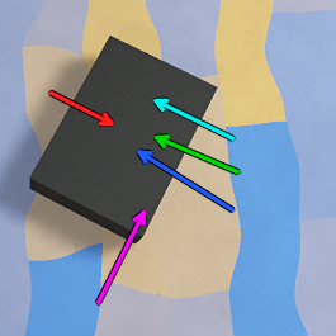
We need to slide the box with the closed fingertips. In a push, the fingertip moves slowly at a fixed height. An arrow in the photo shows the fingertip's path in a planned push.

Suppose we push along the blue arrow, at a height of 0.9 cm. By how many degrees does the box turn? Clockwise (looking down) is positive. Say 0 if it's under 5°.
0

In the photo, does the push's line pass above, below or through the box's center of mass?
Through it

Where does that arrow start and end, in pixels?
From (232, 209) to (139, 152)
